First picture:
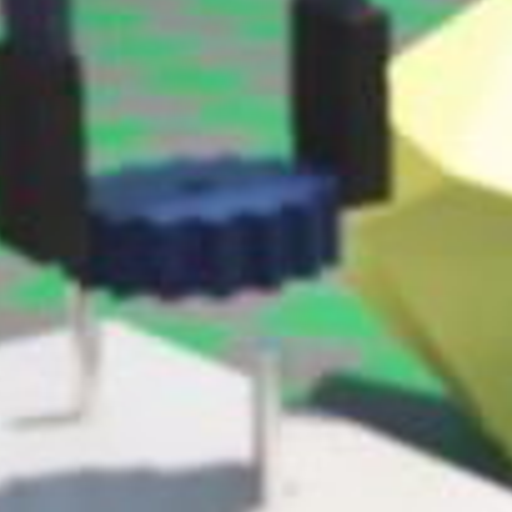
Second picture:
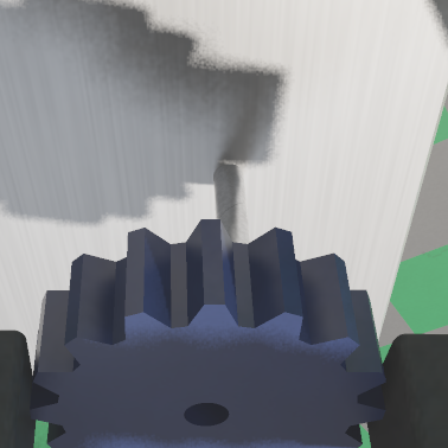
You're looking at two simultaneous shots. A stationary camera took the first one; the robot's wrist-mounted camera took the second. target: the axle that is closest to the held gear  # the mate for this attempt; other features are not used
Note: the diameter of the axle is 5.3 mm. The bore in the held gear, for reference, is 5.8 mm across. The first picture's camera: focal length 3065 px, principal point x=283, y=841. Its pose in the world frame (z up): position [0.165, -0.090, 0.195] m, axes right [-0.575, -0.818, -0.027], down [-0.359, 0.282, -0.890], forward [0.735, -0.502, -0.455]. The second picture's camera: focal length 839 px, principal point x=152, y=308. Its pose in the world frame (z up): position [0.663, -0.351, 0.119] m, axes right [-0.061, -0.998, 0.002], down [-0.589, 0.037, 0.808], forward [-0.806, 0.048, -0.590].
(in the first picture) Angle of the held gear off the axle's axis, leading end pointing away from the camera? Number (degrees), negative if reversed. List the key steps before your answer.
If it were straight, the held gear would be seen about 74° from end-on
It's seen about 75° from end-on
Its rear end leans 75 - 74 = 1° away from the camera, so its leading end points toward the camera
=> -1

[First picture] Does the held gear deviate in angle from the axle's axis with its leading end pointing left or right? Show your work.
Leading end at x=202, y=264
10 mm back along its center line: x=198, y=203
If it were straight, that would be at x=200, y=203
The difference has a component of 1.7 px left
At about 6.29 px/mm, that's 1.7 / 6.29 = 0.3 mm
Its rear end leans asin(0.3 / 10) = 2° that way, so its leading end points right
=> right

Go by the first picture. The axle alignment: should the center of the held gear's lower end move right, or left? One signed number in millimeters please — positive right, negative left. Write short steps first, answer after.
Leading end at x=202, y=264, axle at x=266, y=342
Gap along the axis ≈ 11.9 mm
Pushed straight on, it lands at x=205, y=336
Its miss has a component of 60.5 px left
Scale that way ≈ 6.19 px/mm
Offset = 60.5 / 6.19 = 9.8 mm
=> 9.8

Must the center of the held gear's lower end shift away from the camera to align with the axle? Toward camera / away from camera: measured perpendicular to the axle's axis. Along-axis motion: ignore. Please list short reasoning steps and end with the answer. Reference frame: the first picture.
The first picture: leading end at x=202, y=264, axle at x=266, y=342
The second picture: leading end at x=203, y=335, axle at x=238, y=303
Let g be the gap along the axis, d the offset away from the first picture's camera, and s the offset to the right in the first picture
s ≈ -9.8 mm
In the first picture it looks 12.6 mm out along the axis: 0.95 g + 0.31 d = 12.6
In the second picture it looks 4.0 mm out along the axis: 0.81 g - 0.47 d + 0.36 s = 4.0
Solving: g = 11.8 mm, d = 4.4 mm
=> no
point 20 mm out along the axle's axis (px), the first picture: x=262, y=220
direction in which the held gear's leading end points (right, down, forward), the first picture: [0.05, 0.90, 0.43]
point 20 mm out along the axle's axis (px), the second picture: x=247, y=418
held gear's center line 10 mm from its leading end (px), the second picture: x=205, y=397
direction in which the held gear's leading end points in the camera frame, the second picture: [0.01, -0.79, 0.62]
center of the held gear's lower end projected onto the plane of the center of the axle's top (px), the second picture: x=200, y=267
